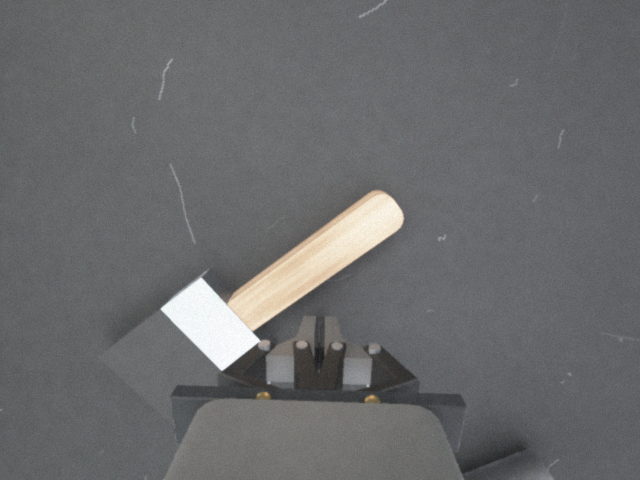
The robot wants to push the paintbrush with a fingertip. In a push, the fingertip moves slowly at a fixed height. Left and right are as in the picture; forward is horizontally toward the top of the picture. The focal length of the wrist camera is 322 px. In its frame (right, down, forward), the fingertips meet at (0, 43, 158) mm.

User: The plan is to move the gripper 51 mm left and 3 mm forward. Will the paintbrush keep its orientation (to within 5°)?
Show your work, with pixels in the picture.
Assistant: The push goes from (319, 327) to (216, 321).
In the picture, it goes mostly left.
The center of mass is at (231, 319).
The push's line passes through the center of mass.
Pushing left, through the center of mass, slides it with almost no turn.
Answer: Yes

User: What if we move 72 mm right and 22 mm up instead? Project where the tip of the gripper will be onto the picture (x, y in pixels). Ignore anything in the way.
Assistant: (489, 356)

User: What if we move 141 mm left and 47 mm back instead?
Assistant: (59, 402)

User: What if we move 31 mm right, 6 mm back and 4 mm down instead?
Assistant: (381, 333)

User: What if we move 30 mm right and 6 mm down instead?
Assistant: (380, 321)
